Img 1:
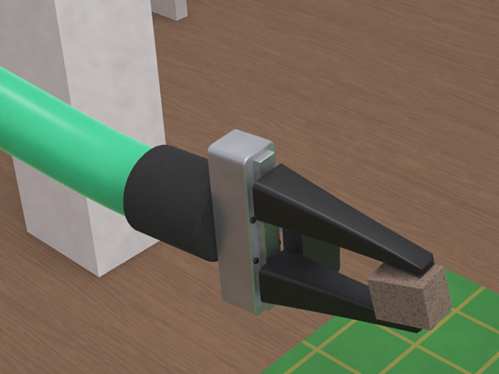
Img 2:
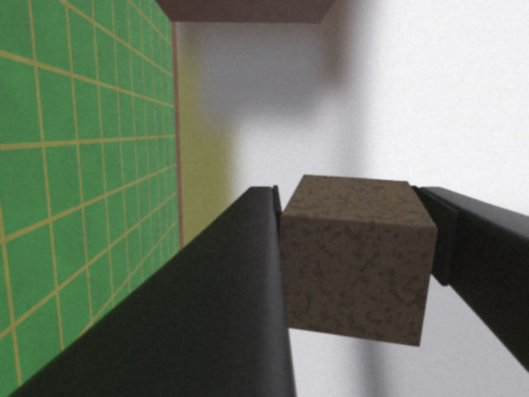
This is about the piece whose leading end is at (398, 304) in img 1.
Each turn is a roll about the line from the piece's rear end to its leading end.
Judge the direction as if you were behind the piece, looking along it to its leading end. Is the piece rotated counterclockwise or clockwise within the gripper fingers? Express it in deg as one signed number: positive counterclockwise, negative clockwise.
-12

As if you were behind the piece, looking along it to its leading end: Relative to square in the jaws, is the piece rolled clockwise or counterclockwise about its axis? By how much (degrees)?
Clockwise, 12°

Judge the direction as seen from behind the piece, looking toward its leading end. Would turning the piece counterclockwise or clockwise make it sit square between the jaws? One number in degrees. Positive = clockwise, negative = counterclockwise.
-12

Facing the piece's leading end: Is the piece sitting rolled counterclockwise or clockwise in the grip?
Counterclockwise
